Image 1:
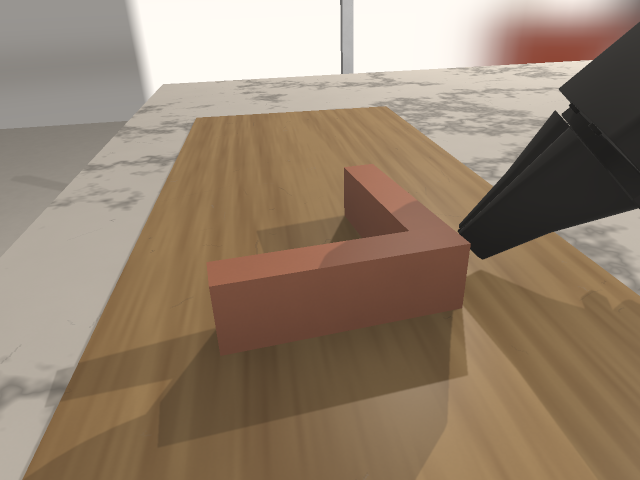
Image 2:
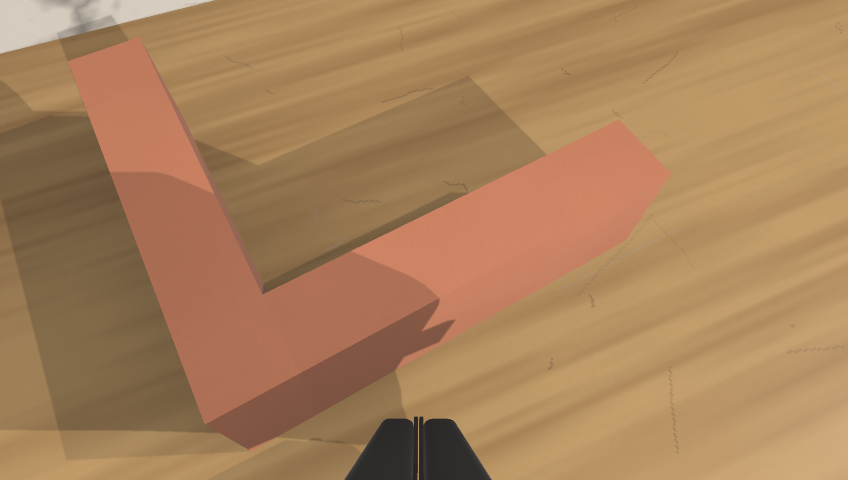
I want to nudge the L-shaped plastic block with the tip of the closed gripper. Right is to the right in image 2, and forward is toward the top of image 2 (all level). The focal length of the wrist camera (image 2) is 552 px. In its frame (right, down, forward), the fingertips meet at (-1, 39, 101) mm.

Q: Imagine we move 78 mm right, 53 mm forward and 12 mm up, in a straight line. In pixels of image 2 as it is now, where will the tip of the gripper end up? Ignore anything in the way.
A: (787, 179)

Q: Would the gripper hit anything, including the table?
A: No

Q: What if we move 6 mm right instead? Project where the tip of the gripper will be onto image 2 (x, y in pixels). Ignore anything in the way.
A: (453, 453)

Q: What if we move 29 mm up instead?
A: (418, 421)

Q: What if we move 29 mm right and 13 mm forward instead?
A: (568, 383)

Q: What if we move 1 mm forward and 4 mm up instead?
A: (418, 443)

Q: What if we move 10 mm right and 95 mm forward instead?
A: (456, 73)

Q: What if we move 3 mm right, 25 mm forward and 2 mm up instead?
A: (435, 322)
